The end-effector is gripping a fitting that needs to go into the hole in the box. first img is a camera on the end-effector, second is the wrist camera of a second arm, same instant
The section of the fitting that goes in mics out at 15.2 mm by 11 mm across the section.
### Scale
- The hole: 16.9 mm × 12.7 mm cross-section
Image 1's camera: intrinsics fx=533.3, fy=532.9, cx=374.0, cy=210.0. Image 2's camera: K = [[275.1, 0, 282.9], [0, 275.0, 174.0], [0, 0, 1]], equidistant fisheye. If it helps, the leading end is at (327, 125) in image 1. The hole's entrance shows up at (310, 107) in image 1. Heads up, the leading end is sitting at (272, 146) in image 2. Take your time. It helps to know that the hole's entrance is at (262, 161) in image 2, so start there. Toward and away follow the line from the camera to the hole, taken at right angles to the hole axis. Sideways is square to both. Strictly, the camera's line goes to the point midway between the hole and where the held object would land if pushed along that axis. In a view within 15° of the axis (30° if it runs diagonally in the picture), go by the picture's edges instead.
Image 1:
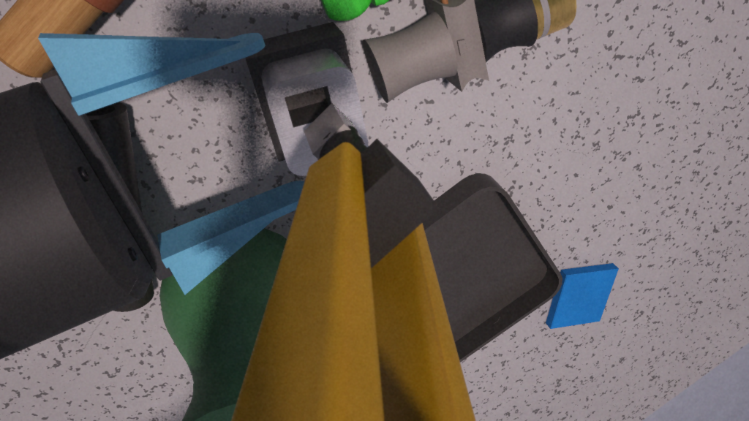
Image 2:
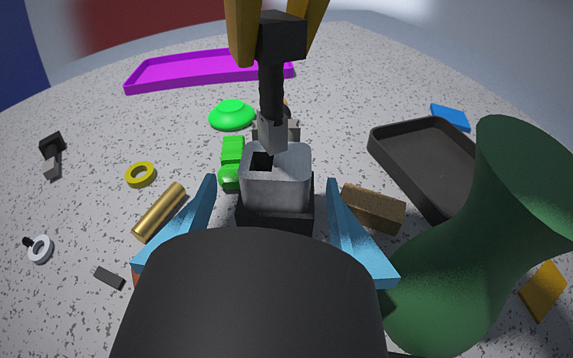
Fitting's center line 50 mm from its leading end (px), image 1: (357, 186)
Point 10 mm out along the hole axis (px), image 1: (314, 116)
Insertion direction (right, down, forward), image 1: [-0.25, -0.50, 0.83]
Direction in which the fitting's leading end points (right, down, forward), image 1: [-0.25, -0.50, 0.83]
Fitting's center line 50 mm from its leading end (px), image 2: (270, 61)
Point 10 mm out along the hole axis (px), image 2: (261, 147)
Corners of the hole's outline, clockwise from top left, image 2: (253, 151), (274, 152), (271, 171), (248, 170)
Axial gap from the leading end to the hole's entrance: 8 mm
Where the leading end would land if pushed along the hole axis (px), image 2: (273, 156)
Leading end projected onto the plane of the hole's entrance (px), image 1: (324, 118)

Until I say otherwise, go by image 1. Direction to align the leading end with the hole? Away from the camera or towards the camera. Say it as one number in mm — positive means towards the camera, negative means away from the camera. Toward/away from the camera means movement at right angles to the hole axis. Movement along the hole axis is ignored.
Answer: +7

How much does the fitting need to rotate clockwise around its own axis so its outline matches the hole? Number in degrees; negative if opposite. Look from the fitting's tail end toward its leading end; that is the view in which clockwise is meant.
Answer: +31

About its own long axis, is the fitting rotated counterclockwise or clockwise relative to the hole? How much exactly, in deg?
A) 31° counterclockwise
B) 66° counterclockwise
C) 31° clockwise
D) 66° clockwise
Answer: A

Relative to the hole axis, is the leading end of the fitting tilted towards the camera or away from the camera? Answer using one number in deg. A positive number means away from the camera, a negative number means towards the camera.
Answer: 0
